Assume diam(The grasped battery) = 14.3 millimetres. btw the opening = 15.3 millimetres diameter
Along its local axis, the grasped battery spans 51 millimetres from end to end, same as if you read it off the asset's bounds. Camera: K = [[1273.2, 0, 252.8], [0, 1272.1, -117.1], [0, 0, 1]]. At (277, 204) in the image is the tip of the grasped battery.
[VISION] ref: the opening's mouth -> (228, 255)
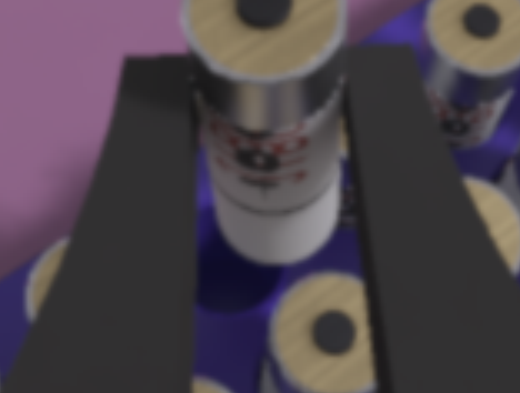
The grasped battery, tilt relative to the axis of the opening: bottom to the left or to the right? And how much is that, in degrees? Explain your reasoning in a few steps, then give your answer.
Bottom at (277, 204)
30 mm back along its center line: (270, 101)
If it were straight, that would be at (290, 100)
The difference has a component of 20.5 px to the left
At about 10.13 px/mm, that's 20.5 / 10.13 = 2.0 mm
Its top leans asin(2.0 / 30) = 4° that way, so its bottom points to the right
Answer: 4 deg right
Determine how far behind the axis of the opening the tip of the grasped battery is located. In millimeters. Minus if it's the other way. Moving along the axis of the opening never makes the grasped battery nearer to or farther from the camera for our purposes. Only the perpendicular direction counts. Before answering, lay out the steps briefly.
Bottom at (277, 204), opening at (228, 255)
Gap along the axis ≈ 24.0 mm
Pushed straight in, it lands at (268, 266)
Its miss has a component of 7.3 px toward the viewer
Scale that way ≈ 7.41 px/mm
Offset = 7.3 / 7.41 = 1.0 mm
Answer: -1.0
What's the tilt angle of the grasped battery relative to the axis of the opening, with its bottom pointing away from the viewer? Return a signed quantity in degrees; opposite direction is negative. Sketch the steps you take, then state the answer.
Bottom at (277, 204)
30 mm back along its center line: (270, 101)
If it were straight, that would be at (290, 100)
The difference has a component of 2.7 px toward the viewer
At about 9.37 px/mm, that's 2.7 / 9.37 = 0.3 mm
Its top leans asin(0.3 / 30) = 1° that way, so its bottom points away from the viewer
Answer: +1
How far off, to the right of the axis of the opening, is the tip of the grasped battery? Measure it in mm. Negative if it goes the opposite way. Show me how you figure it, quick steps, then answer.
Bottom at (277, 204), opening at (228, 255)
Gap along the axis ≈ 24.0 mm
Pushed straight in, it lands at (268, 266)
Its miss has a component of 41.0 px to the right
Scale that way ≈ 7.45 px/mm
Offset = 41.0 / 7.45 = 5.5 mm
Answer: +5.5
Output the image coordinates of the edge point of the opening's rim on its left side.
(172, 249)
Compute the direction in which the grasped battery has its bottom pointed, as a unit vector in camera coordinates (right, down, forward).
[0.04, 0.55, 0.83]
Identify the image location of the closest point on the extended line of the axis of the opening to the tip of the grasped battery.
(231, 192)
